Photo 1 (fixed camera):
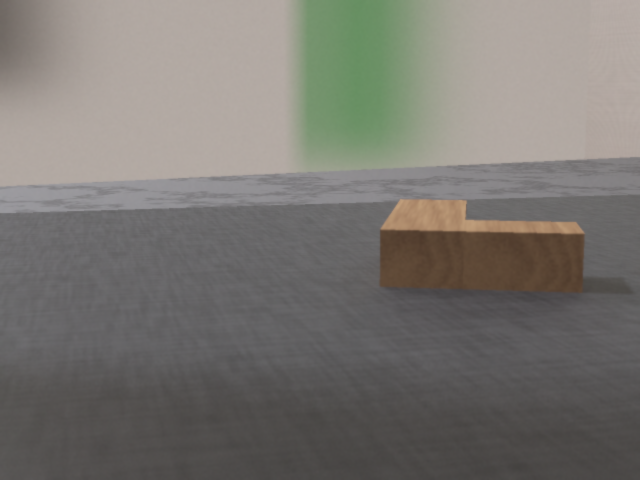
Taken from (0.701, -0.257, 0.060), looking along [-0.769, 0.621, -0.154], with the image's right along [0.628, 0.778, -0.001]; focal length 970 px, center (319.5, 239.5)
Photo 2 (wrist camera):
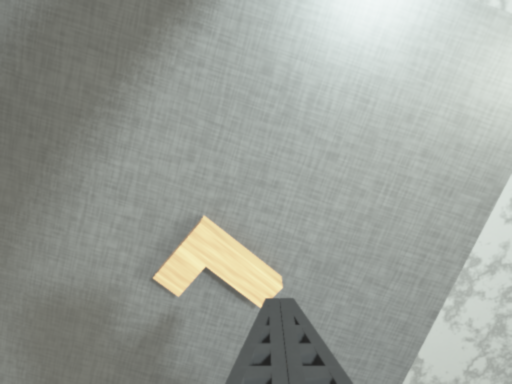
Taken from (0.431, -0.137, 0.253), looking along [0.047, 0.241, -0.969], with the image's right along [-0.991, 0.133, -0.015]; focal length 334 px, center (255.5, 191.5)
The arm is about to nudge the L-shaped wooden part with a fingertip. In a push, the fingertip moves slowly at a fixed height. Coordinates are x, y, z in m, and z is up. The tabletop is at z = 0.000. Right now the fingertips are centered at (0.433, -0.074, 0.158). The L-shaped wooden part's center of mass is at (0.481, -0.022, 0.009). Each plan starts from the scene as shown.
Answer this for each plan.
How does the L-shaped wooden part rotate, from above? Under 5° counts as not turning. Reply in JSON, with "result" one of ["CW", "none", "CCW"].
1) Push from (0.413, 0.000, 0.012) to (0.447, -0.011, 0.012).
{"result": "CW"}
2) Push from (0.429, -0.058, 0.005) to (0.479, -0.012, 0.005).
{"result": "CW"}
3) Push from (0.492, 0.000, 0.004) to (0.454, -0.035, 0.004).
{"result": "CCW"}
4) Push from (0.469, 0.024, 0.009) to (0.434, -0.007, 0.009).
{"result": "CCW"}
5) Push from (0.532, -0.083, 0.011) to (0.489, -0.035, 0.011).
{"result": "none"}
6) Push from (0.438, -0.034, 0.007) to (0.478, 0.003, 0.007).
{"result": "CW"}
